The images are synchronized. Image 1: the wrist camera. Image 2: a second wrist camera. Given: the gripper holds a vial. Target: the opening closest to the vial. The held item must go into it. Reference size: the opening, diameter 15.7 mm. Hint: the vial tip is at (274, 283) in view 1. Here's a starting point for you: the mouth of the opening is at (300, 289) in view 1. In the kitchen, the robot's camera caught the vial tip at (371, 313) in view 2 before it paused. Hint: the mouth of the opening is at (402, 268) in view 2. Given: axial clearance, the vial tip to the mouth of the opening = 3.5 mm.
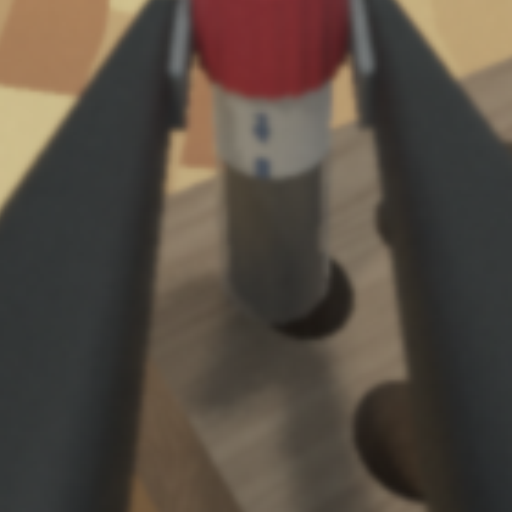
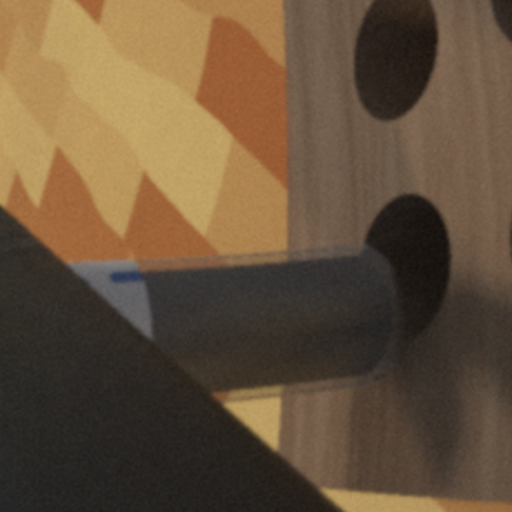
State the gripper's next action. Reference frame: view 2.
Swing the vial's tail end 8° toward the top of the picture and 9° toward the viewer, pivoting on its tip. Move the vial 5 mm toward the top of the picture. Then guide it straight in.
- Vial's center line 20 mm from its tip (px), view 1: (273, 172)
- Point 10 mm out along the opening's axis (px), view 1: (315, 243)
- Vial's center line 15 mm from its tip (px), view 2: (239, 327)
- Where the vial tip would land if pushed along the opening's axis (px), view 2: (397, 314)
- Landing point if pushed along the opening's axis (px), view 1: (269, 299)
